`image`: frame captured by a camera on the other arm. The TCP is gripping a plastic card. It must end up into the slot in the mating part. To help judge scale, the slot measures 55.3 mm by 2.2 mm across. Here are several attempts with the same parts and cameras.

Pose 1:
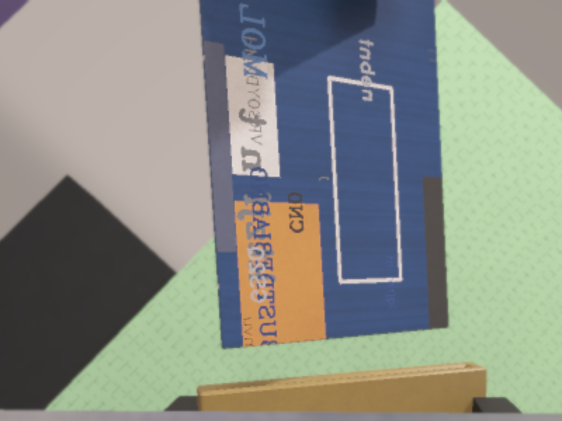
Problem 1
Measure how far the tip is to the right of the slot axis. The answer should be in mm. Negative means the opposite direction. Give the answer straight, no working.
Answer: 0.0
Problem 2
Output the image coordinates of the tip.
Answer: (348, 337)
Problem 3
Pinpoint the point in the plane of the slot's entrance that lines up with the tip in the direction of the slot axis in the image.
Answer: (348, 375)

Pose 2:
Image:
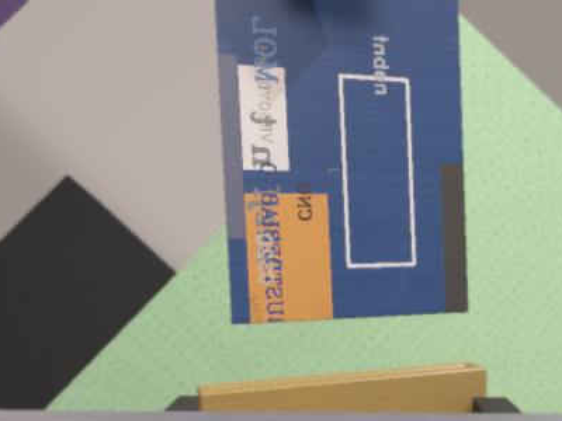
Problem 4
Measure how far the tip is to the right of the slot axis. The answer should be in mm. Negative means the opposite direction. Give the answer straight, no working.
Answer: 1.8
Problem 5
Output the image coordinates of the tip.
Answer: (356, 318)
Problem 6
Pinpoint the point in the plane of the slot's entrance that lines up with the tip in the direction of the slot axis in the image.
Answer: (357, 366)

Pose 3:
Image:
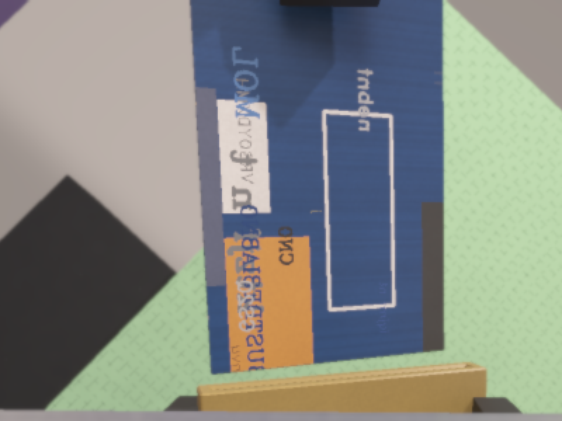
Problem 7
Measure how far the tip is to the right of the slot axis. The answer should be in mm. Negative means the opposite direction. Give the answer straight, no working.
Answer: -2.5
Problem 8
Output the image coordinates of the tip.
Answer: (336, 361)
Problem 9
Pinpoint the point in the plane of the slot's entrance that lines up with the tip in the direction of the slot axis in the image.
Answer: (336, 369)

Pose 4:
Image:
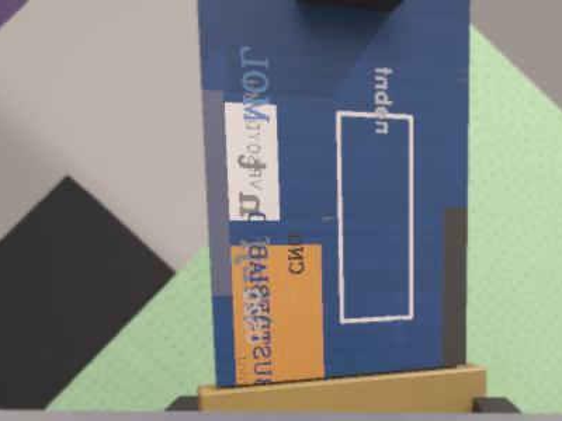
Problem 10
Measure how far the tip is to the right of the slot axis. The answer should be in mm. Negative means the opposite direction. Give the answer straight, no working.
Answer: 0.0
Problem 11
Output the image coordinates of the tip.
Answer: (348, 375)
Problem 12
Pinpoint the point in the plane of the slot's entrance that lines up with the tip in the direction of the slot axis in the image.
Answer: (348, 376)

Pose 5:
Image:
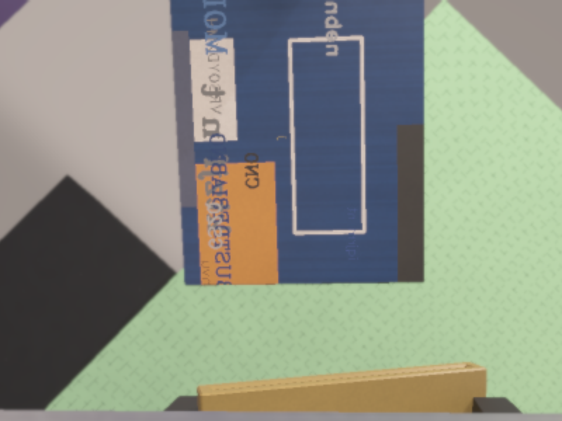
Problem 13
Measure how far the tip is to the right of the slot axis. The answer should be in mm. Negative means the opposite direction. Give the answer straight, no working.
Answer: -9.4
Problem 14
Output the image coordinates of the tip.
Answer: (302, 284)
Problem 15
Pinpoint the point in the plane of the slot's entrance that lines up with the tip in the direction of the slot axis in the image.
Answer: (305, 363)

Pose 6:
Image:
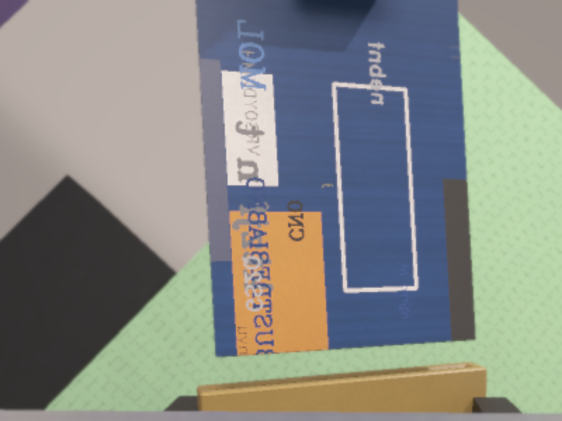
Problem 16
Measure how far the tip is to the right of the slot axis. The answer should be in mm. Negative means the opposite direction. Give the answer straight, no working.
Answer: 1.2
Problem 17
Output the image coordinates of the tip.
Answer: (354, 348)
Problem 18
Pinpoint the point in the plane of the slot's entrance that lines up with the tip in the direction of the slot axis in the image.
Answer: (355, 380)

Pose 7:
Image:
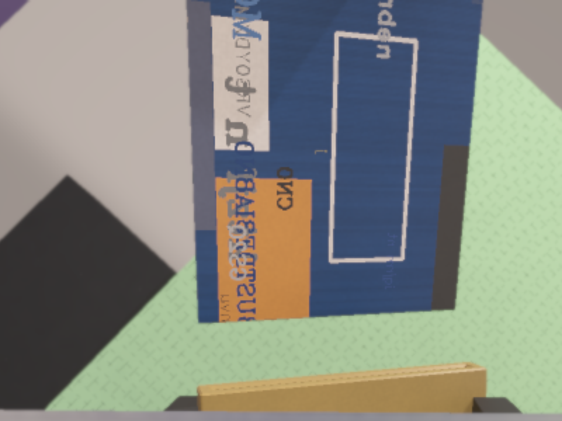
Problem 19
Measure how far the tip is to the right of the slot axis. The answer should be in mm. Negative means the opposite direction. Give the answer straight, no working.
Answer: -2.6
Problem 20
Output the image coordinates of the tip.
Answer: (334, 316)
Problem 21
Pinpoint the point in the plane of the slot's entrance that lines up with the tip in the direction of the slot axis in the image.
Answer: (336, 377)

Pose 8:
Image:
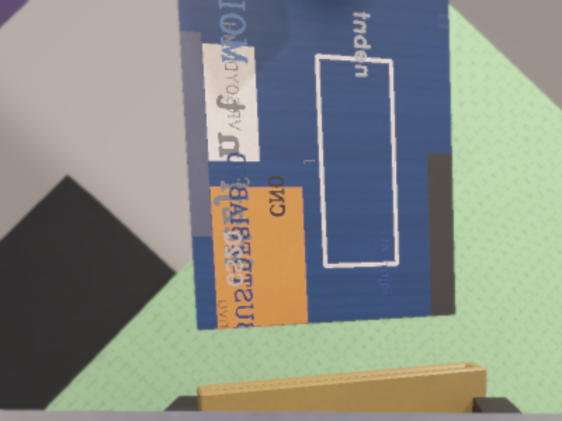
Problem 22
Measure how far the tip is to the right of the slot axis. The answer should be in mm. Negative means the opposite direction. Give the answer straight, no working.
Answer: -2.8
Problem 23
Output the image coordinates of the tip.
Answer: (333, 322)
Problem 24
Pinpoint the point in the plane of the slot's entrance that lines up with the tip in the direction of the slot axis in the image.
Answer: (335, 377)
